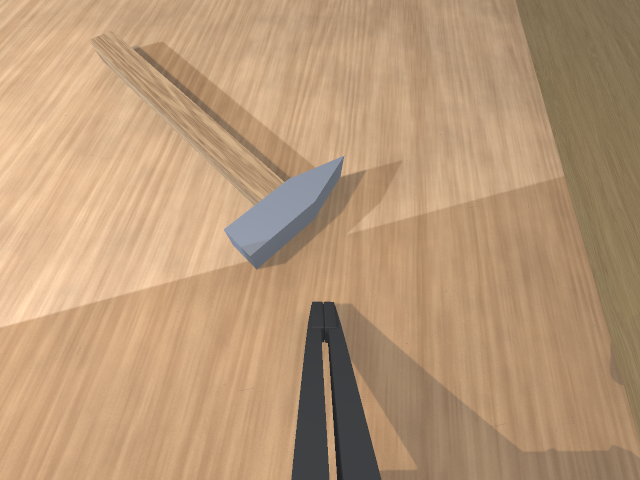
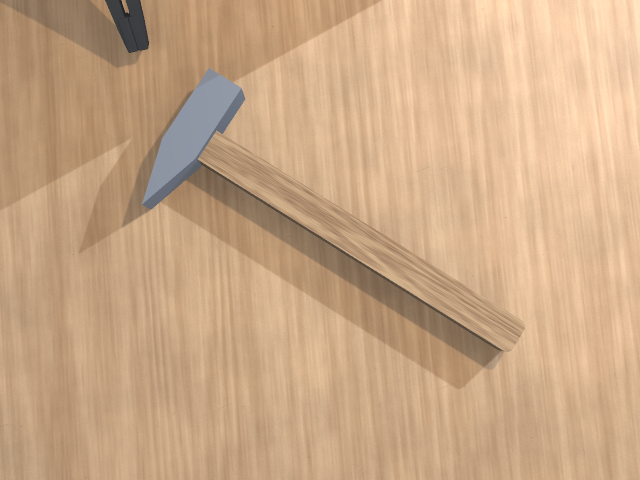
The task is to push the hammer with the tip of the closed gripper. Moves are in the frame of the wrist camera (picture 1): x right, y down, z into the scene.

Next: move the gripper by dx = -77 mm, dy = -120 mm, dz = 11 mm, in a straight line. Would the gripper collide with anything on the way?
Yes.

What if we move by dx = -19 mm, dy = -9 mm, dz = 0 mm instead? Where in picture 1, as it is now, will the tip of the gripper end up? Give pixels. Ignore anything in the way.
(292, 293)

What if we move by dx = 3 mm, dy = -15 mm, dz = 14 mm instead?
(326, 282)

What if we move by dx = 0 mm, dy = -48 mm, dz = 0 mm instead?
(322, 232)

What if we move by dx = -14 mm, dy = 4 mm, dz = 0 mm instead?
(300, 315)
